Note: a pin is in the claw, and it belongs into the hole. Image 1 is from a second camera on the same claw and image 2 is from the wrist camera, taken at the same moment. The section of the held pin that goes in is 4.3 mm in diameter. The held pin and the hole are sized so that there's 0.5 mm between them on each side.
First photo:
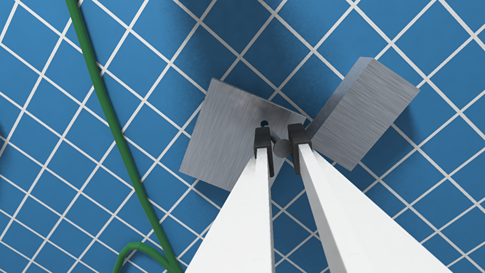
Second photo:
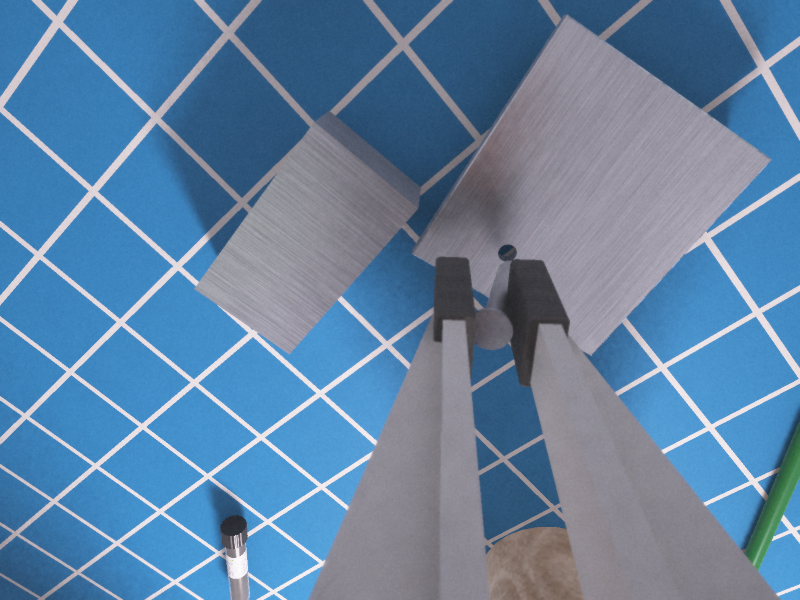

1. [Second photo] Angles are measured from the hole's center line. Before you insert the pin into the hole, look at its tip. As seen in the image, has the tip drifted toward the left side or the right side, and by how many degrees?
The right side, 10.8 degrees
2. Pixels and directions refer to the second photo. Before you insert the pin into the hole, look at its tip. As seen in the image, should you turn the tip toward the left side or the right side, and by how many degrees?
The left side, 10.8 degrees
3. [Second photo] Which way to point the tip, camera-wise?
Toward the camera.
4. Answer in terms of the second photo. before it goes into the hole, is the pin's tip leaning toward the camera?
no
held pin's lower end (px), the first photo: [264, 125]
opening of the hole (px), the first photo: [264, 124]
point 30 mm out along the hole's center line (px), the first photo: [264, 140]
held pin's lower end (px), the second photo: [508, 261]
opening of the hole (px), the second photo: [507, 253]
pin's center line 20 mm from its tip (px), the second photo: [500, 291]
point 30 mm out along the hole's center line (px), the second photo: [522, 302]
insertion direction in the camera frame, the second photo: [0.07, -0.45, 0.89]
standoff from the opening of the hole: 5 mm
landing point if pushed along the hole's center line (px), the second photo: [506, 254]
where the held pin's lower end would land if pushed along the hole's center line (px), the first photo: [264, 123]
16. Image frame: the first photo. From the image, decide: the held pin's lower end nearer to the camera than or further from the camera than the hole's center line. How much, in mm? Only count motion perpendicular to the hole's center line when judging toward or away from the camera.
0 mm
